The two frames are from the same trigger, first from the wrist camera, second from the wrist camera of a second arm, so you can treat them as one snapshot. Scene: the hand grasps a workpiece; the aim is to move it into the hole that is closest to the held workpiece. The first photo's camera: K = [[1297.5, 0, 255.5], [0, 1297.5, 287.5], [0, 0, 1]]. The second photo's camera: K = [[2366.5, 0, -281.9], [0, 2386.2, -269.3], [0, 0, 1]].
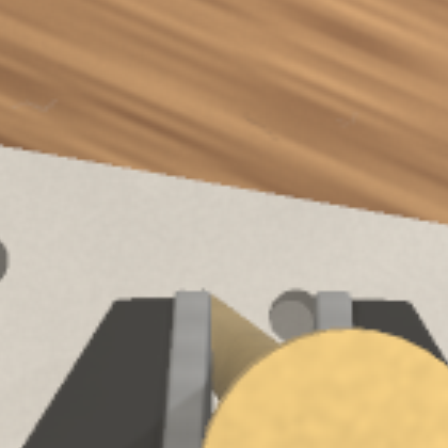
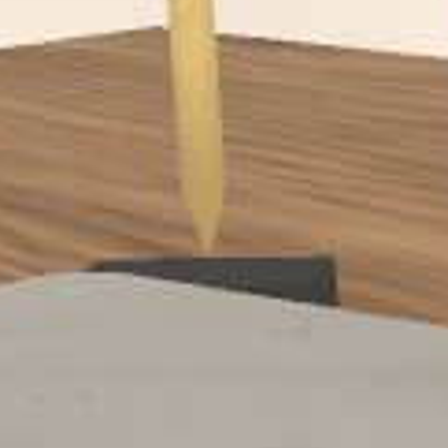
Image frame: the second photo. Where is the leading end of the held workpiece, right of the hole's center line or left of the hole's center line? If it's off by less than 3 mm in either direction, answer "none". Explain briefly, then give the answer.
Tip at (207, 250), hole at (288, 334)
Gap along the axis ≈ 8.8 mm
Pushed straight in, it lands at (215, 325)
Its miss has a component of 71.3 px left
Scale that way ≈ 8.82 px/mm
Offset = 71.3 / 8.82 = 8.1 mm
Answer: left
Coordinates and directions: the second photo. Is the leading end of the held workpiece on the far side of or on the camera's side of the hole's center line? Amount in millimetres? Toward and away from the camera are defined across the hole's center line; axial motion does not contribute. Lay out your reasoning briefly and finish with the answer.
Tip at (207, 250), hole at (288, 334)
Gap along the axis ≈ 8.8 mm
Pushed straight in, it lands at (215, 325)
Its miss has a component of 12.2 px away from the camera
Scale that way ≈ 2.03 px/mm
Offset = 12.2 / 2.03 = 6.0 mm
Answer: 6.0 mm to the far side
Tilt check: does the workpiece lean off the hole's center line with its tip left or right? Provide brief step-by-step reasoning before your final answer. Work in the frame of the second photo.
Tip at (207, 250)
20 mm back along its center line: (196, 84)
If it were straight, that would be at (189, 79)
The difference has a component of 6.3 px right
At about 8.69 px/mm, that's 6.3 / 8.69 = 0.7 mm
Its tail end leans asin(0.7 / 20) = 2° that way, so its tip points left
Answer: left
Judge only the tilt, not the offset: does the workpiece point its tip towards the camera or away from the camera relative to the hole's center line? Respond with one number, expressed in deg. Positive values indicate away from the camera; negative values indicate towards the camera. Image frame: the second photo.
9
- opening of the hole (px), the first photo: (296, 316)
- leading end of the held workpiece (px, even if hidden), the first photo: (195, 314)
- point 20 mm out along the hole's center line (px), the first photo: (302, 310)
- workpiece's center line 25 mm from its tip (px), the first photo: (219, 339)
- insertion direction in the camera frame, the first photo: [0.00, 0.05, 1.00]
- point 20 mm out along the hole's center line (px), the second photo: (269, 157)
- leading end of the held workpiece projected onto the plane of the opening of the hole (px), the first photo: (199, 316)
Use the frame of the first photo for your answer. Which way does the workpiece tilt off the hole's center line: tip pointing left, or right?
left
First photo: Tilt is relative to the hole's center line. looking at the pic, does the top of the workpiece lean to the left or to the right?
right
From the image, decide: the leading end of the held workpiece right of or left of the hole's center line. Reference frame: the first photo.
left
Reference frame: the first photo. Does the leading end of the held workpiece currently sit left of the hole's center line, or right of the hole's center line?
left
